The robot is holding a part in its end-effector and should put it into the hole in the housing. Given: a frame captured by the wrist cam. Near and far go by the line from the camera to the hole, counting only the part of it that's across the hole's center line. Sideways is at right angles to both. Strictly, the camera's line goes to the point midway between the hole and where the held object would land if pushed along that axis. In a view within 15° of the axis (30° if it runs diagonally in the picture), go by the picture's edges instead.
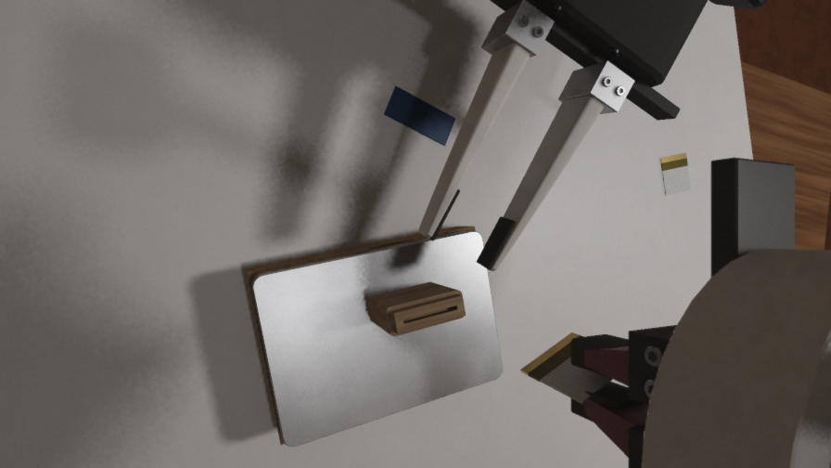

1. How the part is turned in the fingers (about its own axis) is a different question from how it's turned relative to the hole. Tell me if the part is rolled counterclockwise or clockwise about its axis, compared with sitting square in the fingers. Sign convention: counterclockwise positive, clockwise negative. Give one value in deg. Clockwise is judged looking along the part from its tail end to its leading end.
26
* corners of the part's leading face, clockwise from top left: x=520, y=369, x=571, y=332, x=572, y=334, x=521, y=372
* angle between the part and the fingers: 5°
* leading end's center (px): x=547, y=351
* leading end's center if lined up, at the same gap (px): x=493, y=343
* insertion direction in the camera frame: [-0.35, -0.02, 0.94]
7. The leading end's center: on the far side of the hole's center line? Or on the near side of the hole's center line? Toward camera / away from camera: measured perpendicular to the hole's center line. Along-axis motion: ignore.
far side
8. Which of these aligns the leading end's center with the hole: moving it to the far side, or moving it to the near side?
near side
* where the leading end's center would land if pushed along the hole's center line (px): x=474, y=321
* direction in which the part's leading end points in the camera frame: [-0.45, -0.08, 0.89]
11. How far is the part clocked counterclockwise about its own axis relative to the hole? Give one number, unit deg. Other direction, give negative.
15
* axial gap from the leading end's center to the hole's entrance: 57.4 mm
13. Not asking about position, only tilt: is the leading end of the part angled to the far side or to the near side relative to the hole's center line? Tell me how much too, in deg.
near side, 7°
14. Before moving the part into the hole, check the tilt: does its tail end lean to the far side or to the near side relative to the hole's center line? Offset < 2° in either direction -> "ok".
far side
